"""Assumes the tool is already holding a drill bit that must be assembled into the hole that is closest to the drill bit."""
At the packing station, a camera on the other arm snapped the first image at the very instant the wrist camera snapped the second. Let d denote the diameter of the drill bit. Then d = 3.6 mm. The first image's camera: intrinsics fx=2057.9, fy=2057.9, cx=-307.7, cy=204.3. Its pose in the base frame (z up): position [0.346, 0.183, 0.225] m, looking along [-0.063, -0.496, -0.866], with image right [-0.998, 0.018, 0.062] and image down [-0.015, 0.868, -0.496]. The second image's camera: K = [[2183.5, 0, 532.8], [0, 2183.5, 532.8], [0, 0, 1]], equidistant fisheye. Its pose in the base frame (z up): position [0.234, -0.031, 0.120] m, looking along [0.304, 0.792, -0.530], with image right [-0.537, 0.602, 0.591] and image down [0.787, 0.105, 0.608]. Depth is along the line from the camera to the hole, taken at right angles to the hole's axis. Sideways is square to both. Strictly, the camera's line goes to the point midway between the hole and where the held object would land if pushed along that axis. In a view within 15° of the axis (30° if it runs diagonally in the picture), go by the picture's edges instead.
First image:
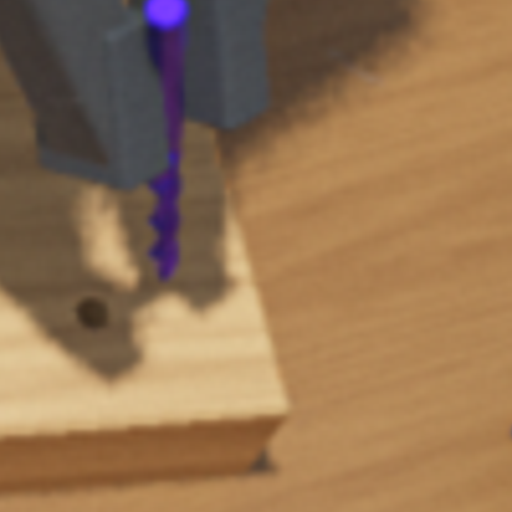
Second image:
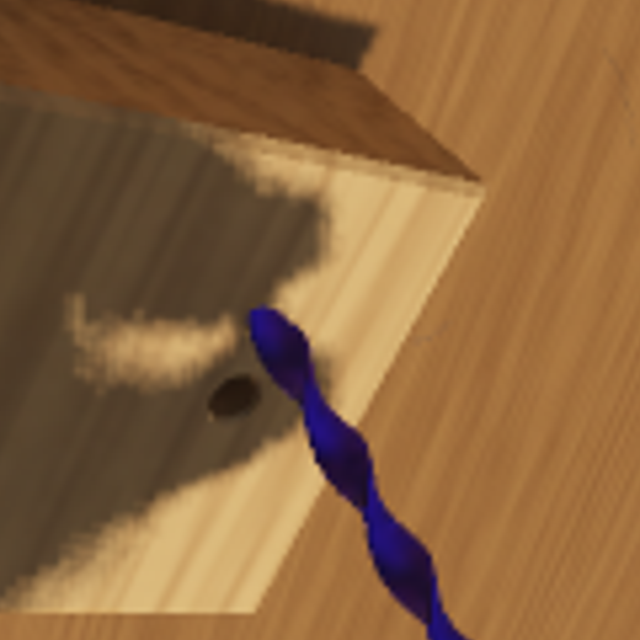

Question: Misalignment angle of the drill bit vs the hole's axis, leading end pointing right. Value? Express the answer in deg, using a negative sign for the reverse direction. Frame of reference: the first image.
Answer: 11

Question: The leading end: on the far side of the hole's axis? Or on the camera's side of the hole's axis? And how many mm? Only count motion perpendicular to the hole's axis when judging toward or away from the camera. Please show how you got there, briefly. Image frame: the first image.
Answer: The first image: leading end at (163, 266), hole at (93, 310)
The second image: leading end at (265, 316), hole at (234, 400)
Let g be the gap along the axis, d the offset away from the first image's camera, and s the offset to the right in the first image
s ≈ 4.6 mm
In the first image it looks 8.1 mm out along the axis: 0.51 g + 0.86 d - 0.02 s = 8.1
In the second image it looks -2.9 mm out along the axis: 0.77 g - 0.64 d + 0.07 s = -2.9
Solving: g = 2.5 mm, d = 8.0 mm
Final answer: far side, 8.0 mm

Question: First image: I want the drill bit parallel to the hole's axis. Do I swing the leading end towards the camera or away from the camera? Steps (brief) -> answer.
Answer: Leading end at (163, 266)
50 mm back along its center line: (165, 57)
If it were straight, that would be at (303, 14)
The difference has a component of 86.4 px towards the camera
At about 8.57 px/mm, that's 86.4 / 8.57 = 10.1 mm
Its back end leans asin(10.1 / 50) = 12° that way, so its leading end points away from the camera
Final answer: towards
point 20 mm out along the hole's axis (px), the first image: (137, 225)
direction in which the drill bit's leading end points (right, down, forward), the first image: [0.20, 0.41, 0.89]
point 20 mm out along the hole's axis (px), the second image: (388, 571)
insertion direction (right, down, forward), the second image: [-0.59, -0.61, 0.53]
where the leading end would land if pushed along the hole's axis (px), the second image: (247, 296)
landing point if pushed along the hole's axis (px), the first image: (157, 276)

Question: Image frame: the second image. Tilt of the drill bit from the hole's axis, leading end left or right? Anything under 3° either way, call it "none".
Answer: right

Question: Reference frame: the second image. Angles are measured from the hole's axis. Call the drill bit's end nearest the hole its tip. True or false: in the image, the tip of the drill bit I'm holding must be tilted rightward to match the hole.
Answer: False
